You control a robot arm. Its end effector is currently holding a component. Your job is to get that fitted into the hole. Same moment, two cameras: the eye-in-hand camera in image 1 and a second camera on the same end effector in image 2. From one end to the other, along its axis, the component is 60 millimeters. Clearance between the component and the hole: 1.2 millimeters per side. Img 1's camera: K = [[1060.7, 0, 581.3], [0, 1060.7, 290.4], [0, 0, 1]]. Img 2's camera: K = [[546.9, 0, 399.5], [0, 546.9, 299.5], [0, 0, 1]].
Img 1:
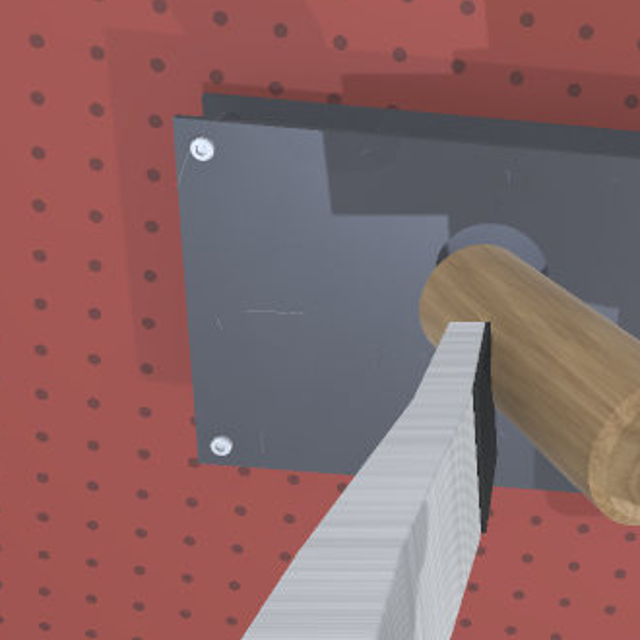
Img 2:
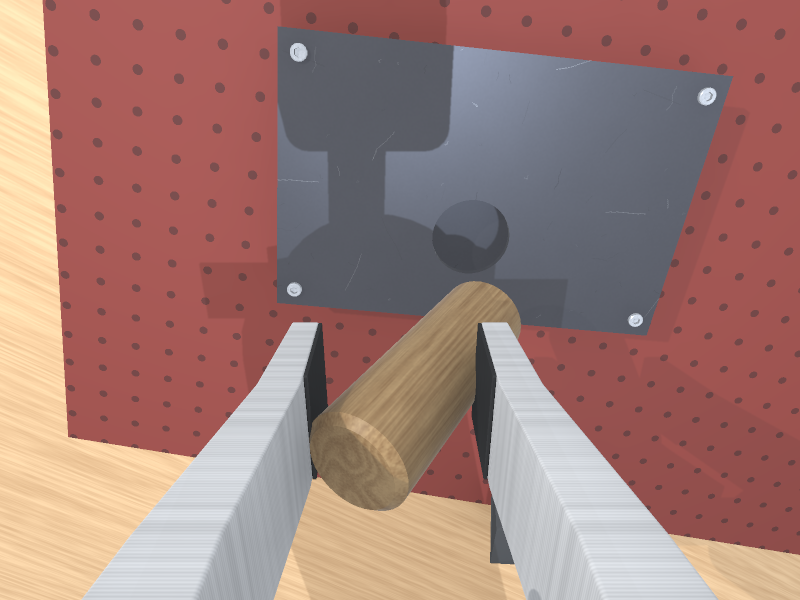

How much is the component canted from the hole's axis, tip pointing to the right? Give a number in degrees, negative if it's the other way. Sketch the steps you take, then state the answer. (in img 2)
Tip at [483, 316]
50 mm back along its center line: [380, 434]
If it were straight, that would be at [524, 450]
The difference has a component of 133.9 px to the left
At about 5.61 px/mm, that's 133.9 / 5.61 = 23.9 mm
Its back end leans asin(23.9 / 50) = 29° that way, so its tip points to the right
=> 29
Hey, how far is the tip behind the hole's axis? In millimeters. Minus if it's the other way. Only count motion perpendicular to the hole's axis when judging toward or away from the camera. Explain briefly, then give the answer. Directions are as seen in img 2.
Img 2: tip at [483, 316], hole at [470, 237]
Img 1: tip at [472, 299], hole at [491, 276]
Let g be the gap along the axis, d the offset away from img 2's camera, and s the offset to the right in img 2
s ≈ -3.3 mm
In img 2 it looks 19.7 mm out along the axis: 0.35 g + 0.94 d + 0.03 s = 19.7
In img 1 it looks 4.4 mm out along the axis: 0.42 g - 0.76 d + 0.49 s = 4.4
Solving: g = 31.3 mm, d = 9.4 mm
=> 9.4
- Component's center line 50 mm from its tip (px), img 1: [625, 425]
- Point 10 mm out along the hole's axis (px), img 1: [487, 297]
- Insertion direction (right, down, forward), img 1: [0.01, -0.42, 0.91]
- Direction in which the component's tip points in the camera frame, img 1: [-0.49, -0.33, 0.81]
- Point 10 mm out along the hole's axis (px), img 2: [474, 249]
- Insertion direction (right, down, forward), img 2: [0.00, -0.43, 0.90]
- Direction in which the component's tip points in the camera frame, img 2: [0.49, -0.41, 0.77]
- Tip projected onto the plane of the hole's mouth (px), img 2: [469, 269]
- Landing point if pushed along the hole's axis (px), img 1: [488, 230]
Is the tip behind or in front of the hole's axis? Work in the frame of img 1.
In front
